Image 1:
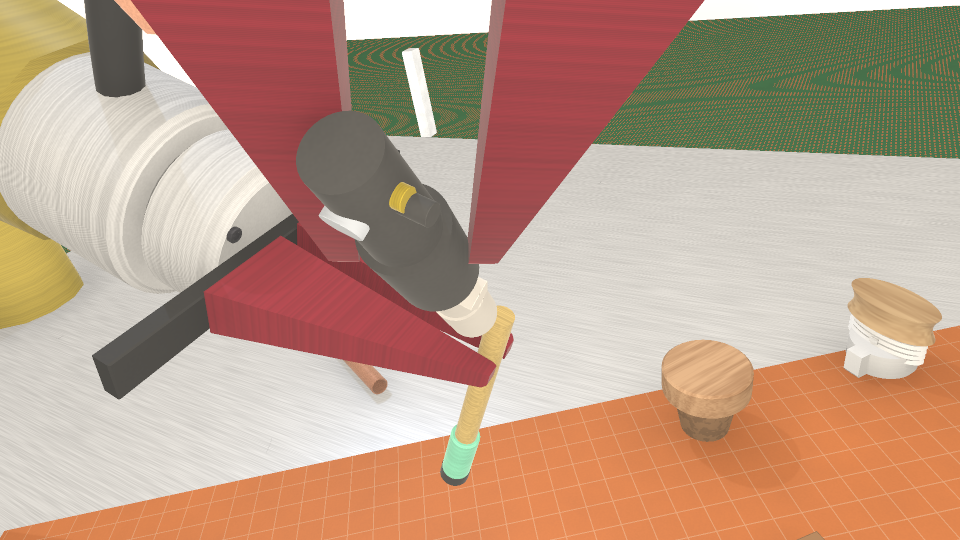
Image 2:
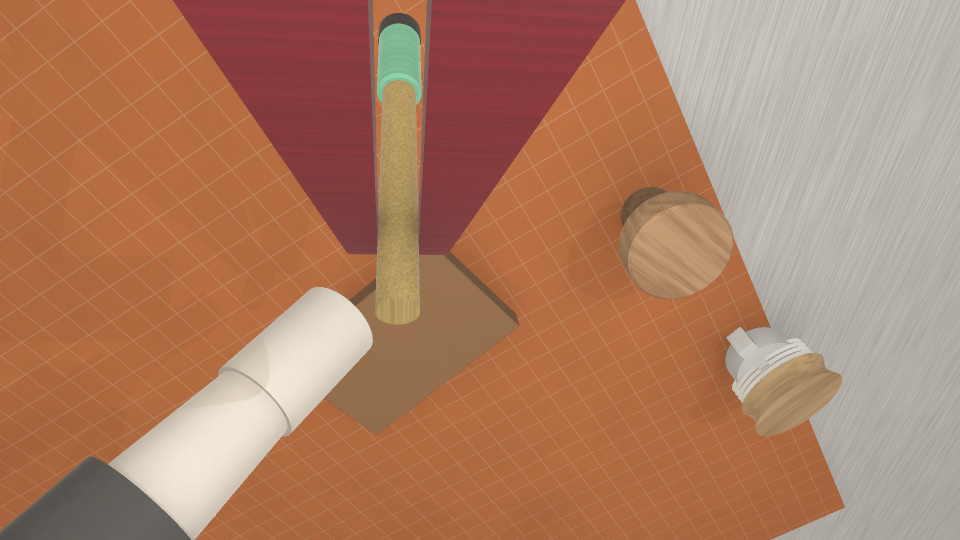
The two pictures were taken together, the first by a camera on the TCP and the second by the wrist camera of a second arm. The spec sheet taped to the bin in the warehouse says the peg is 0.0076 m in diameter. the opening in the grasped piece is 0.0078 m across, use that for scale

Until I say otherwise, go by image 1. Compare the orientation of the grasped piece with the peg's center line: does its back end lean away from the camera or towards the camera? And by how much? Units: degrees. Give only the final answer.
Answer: towards, 33 deg
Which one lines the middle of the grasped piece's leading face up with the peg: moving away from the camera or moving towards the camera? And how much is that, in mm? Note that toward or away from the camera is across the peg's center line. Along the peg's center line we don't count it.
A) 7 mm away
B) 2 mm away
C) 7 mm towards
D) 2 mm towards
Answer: A
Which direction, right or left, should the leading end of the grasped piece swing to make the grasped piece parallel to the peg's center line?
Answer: left
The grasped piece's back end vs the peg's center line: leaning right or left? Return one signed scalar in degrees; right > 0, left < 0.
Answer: -14
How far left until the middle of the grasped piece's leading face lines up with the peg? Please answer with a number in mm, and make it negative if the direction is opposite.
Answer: -8
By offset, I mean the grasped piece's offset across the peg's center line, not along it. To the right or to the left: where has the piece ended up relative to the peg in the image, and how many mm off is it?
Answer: To the left, 8 mm
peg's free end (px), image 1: [501, 315]
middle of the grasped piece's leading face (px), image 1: [473, 313]
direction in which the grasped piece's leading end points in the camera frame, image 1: [0.20, 0.32, 0.93]
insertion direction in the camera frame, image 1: [-0.18, 0.72, 0.67]
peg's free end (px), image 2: [397, 312]
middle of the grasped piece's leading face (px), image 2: [340, 319]
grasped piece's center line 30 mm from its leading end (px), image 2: [184, 470]
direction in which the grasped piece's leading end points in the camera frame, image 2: [0.50, -0.58, 0.65]
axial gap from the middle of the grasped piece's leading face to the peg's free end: 5 mm
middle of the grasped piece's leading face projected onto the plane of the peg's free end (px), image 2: [342, 293]
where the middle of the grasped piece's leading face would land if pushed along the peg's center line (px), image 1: [469, 325]
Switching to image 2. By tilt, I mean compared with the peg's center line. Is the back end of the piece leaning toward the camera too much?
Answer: Yes
